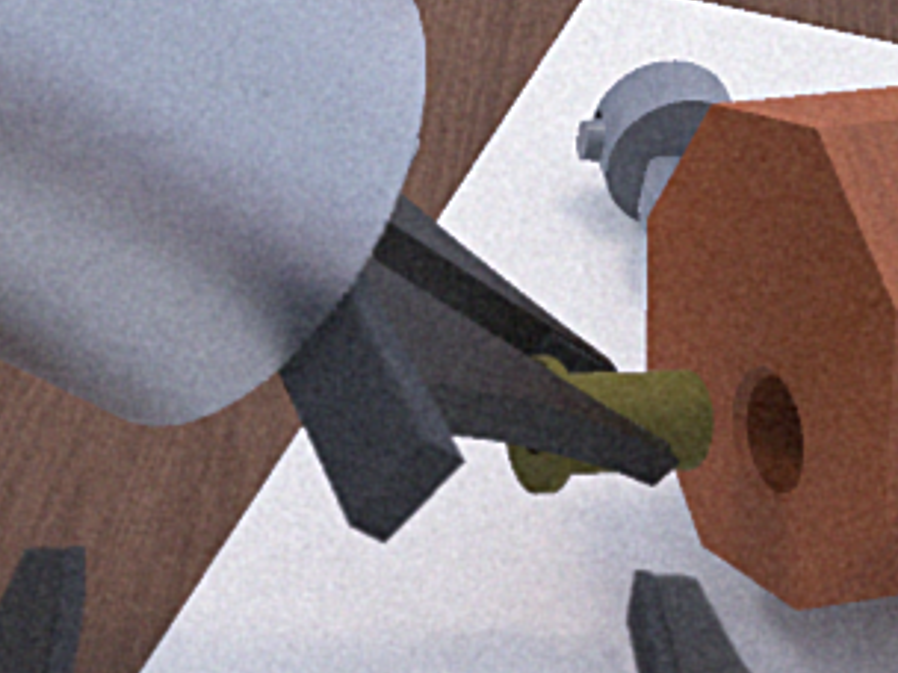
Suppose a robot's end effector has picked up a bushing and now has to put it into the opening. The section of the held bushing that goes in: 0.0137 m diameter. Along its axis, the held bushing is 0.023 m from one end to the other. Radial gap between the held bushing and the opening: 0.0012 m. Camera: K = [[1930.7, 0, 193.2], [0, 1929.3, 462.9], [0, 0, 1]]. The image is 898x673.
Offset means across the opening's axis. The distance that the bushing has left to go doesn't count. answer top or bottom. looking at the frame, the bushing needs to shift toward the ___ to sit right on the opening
bottom
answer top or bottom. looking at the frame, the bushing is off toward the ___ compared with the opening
top
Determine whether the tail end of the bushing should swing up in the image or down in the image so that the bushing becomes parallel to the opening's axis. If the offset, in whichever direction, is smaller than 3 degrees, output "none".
down
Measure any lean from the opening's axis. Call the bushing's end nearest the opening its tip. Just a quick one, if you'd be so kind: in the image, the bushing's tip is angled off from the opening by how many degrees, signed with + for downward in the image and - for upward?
+5°
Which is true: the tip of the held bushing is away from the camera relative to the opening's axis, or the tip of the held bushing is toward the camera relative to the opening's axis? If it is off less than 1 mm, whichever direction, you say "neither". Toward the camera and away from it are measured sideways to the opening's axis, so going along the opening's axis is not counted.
away
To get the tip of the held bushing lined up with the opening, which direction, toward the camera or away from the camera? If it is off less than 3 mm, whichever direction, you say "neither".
toward
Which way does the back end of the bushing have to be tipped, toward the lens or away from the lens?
Away from the lens
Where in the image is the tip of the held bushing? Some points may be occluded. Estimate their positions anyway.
(686, 420)
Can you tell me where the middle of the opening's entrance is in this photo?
(766, 435)
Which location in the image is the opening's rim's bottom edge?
(774, 494)
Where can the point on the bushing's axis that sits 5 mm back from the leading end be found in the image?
(653, 421)
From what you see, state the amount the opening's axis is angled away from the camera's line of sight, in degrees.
62 degrees
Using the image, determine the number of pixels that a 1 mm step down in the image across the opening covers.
7.4
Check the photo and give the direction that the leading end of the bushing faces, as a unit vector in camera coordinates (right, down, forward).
[0.96, -0.04, 0.28]
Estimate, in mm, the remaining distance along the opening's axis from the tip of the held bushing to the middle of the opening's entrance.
9.3 mm
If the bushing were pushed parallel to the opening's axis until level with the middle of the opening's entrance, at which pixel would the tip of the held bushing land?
(748, 412)
